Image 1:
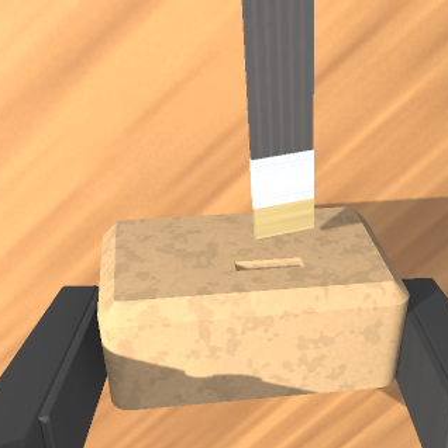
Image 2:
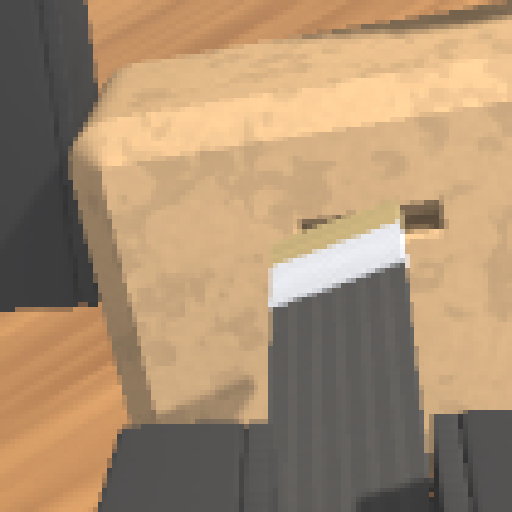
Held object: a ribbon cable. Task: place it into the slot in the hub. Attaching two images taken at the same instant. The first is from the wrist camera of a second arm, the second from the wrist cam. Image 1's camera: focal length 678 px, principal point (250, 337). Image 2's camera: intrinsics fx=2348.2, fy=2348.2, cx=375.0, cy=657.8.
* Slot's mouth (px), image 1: (268, 264)
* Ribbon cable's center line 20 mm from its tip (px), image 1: (279, 63)

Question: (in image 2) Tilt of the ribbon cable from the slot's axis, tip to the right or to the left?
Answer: Left
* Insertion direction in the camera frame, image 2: [0.03, -0.47, 0.88]
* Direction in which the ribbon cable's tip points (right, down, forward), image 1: [0.05, 0.81, 0.58]
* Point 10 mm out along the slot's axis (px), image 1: (270, 193)
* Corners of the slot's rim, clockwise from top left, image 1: (236, 263), (298, 258), (301, 265), (238, 269)

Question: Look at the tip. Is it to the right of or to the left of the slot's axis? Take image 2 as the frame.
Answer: Left

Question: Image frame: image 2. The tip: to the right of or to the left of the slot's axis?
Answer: Left
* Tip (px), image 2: (336, 227)
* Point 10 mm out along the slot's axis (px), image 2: (365, 282)
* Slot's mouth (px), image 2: (370, 228)
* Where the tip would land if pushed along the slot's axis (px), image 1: (282, 271)
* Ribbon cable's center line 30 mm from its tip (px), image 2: (344, 444)

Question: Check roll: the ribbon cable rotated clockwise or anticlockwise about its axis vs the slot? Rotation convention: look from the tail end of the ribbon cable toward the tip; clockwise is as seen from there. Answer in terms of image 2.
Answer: Anticlockwise

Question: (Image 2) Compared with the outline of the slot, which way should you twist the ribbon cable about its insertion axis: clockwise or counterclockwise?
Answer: Twist it clockwise.
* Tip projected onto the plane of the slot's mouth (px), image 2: (340, 198)
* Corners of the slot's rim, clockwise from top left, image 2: (299, 226), (437, 204), (441, 230), (304, 251)
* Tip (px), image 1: (284, 232)

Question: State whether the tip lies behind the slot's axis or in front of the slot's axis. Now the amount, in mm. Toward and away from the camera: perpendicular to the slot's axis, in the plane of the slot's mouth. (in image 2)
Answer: In front, 2 mm

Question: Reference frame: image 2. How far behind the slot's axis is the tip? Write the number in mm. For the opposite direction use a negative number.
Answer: -2
